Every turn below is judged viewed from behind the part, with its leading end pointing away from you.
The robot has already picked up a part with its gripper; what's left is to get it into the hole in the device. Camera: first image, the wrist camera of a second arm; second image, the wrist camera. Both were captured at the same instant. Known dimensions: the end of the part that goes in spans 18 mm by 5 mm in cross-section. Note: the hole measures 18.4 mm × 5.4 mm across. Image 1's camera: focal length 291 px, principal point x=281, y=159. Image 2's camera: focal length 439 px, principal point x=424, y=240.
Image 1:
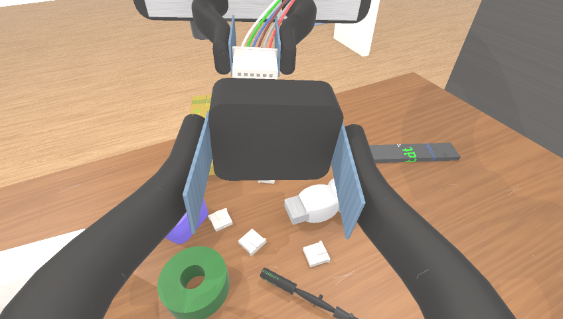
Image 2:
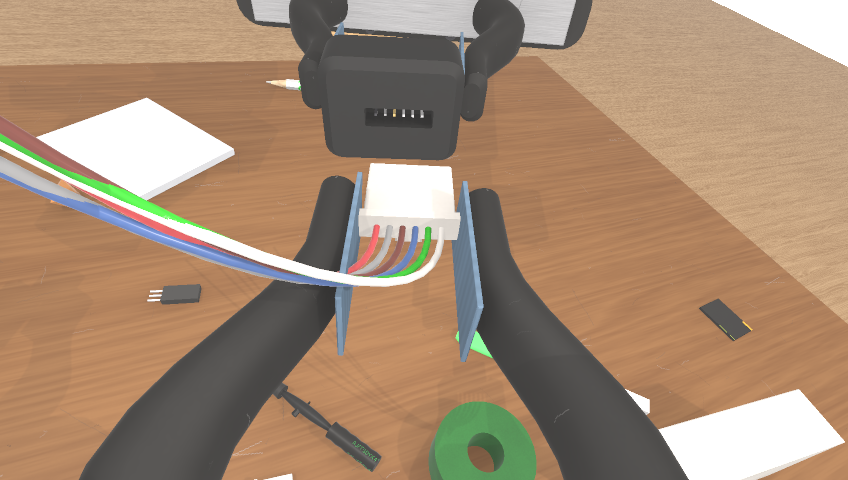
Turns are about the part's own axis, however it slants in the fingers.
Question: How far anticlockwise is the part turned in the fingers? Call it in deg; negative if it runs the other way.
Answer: 3

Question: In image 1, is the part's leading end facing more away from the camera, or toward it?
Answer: Toward
